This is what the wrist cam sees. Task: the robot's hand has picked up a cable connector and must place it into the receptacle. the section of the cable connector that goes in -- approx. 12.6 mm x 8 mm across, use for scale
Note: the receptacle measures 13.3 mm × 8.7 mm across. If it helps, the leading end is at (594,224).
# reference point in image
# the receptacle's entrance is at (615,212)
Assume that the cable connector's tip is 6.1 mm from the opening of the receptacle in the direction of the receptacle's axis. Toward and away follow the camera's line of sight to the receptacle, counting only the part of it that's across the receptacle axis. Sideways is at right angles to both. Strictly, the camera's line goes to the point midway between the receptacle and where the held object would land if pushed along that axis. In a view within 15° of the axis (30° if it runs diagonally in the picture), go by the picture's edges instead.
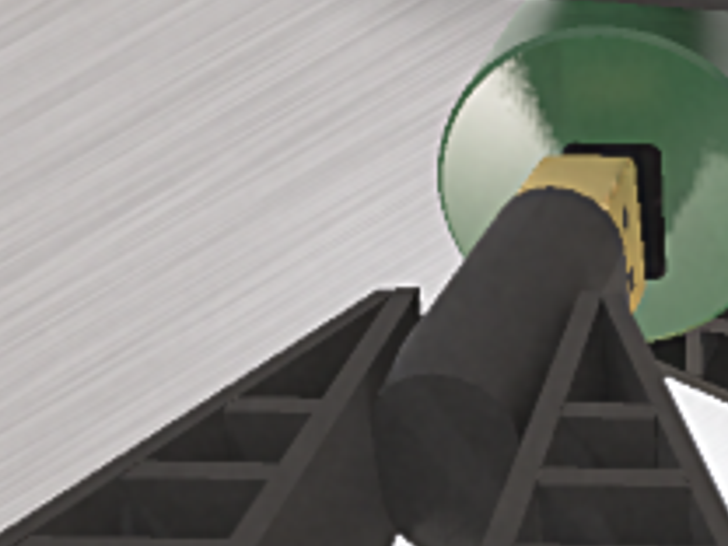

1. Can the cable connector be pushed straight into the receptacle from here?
Not yet. Tilt the cable connector's back end 5 degrees right, pivoting on its leading end. Roll it 2 degrees clockwise, as seen from its back end. Move the cable connector 1.4 mm right and 1.3 mm farther from the camera. Then guide it straight in.
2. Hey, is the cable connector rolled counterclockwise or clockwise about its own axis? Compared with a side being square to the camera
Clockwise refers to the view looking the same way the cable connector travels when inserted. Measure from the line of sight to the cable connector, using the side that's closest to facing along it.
counterclockwise
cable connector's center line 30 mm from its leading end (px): (486,411)
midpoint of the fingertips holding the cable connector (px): (507,364)
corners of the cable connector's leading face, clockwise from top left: (539,154), (634,155), (646,292), (556,290)
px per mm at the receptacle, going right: 11.4
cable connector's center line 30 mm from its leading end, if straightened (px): (526,416)
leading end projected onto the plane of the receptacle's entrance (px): (604,195)
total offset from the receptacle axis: 1.9 mm
